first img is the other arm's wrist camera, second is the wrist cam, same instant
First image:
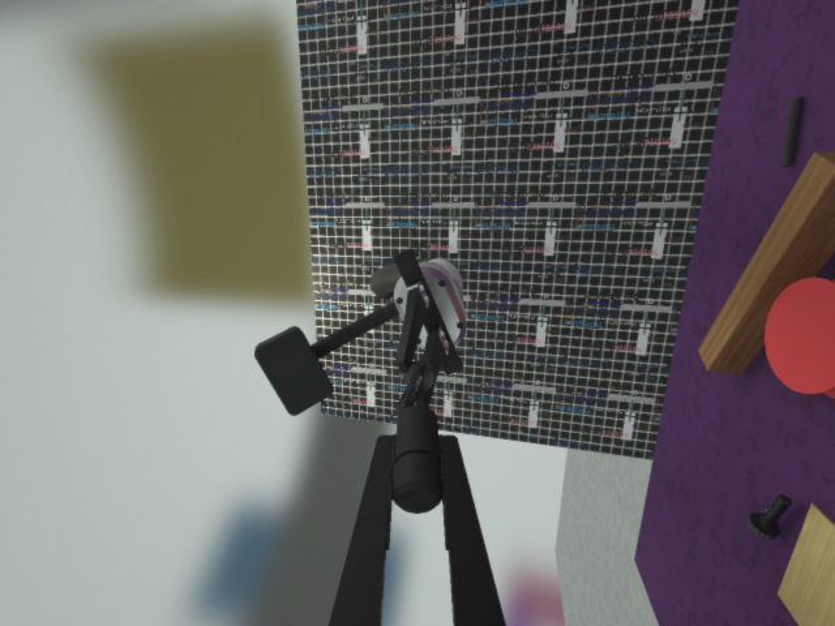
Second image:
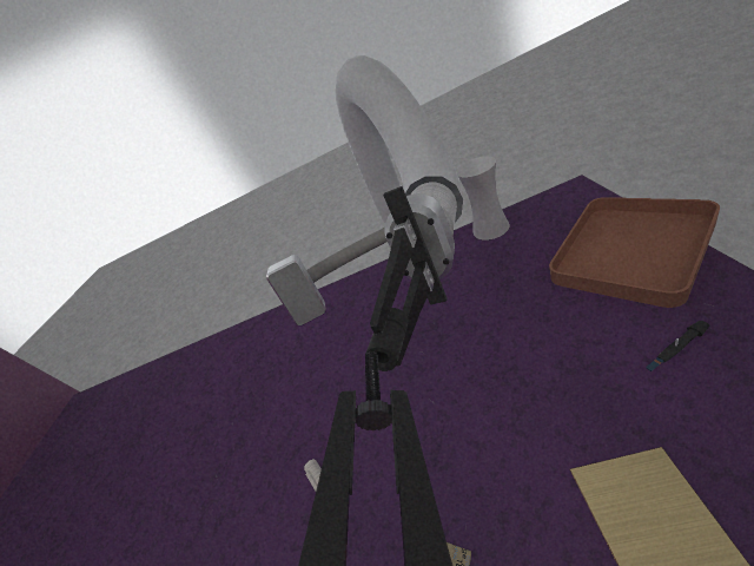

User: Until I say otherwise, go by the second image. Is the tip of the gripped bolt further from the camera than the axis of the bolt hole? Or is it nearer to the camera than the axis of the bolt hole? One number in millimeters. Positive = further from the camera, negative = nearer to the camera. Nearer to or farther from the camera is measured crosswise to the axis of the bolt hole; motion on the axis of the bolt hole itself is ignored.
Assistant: -3.5
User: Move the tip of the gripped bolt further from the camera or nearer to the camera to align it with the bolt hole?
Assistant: further
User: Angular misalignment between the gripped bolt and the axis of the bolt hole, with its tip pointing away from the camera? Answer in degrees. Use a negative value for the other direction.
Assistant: -2
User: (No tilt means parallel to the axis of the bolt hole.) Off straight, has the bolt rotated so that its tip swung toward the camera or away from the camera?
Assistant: Toward the camera
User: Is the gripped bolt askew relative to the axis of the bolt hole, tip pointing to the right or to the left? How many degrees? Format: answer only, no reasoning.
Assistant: 18 degrees left
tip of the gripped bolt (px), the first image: x=402, y=410
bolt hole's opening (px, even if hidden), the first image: x=417, y=419
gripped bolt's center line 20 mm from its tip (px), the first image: x=414, y=385
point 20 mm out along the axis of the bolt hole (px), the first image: x=417, y=384
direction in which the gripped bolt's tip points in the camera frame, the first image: [-0.22, 0.30, -0.93]
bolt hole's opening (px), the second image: x=380, y=359
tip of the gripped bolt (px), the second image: x=371, y=355
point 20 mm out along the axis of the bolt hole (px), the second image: x=369, y=393
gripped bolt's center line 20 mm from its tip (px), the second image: x=373, y=395
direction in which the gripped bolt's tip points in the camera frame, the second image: [-0.04, -0.61, 0.79]
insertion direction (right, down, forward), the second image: [0.24, -0.50, 0.83]
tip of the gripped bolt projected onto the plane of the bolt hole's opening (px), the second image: x=373, y=350
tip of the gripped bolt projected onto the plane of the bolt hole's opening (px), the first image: x=402, y=417
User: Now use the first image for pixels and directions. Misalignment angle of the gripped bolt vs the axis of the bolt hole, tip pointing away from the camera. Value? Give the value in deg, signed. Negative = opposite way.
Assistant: -12
